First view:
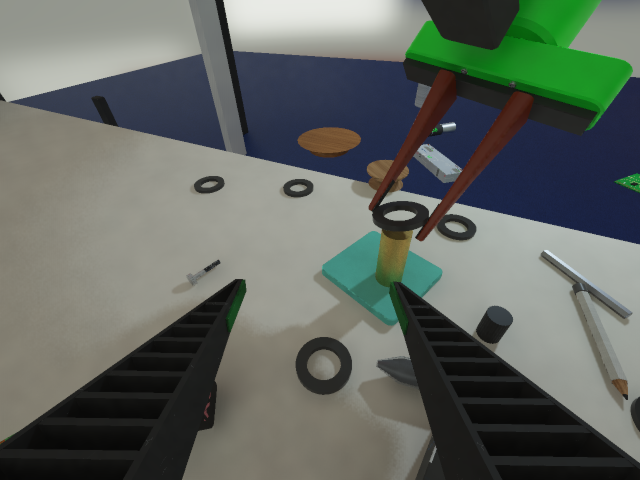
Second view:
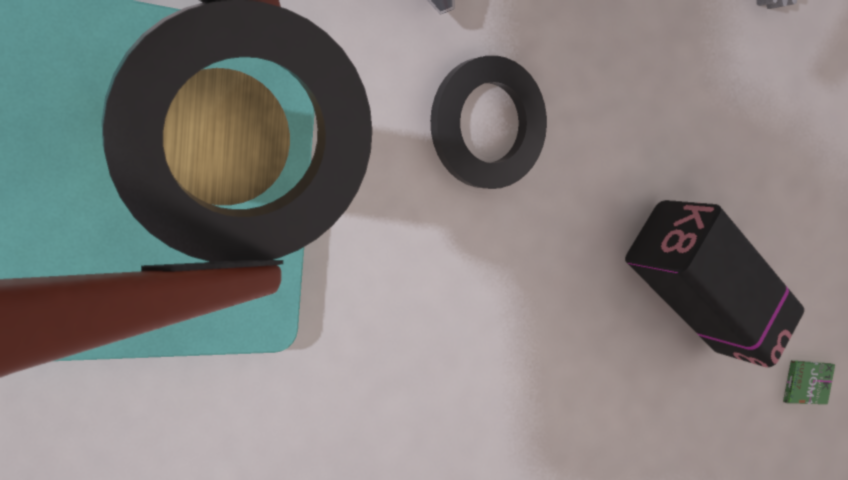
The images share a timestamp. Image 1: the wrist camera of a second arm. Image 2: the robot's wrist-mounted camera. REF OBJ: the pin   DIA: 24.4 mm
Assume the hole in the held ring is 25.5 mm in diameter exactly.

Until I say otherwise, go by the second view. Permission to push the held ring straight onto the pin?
No. Swing the held ring's rear end 3° to the right and 12° toward the top of the picture, pivoting on its leading end. Then slide it straight on.
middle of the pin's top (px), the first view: (397, 230)
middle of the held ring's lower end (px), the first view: (400, 218)
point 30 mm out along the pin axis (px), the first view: (403, 198)
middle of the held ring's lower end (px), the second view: (242, 134)
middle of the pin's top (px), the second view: (224, 137)
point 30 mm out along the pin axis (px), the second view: (274, 134)
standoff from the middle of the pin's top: 12.4 mm
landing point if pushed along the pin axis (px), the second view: (224, 135)
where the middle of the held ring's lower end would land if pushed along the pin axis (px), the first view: (397, 230)

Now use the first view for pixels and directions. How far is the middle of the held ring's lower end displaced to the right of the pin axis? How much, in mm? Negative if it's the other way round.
0.3

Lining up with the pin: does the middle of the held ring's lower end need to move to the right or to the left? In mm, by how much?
0.3 mm left
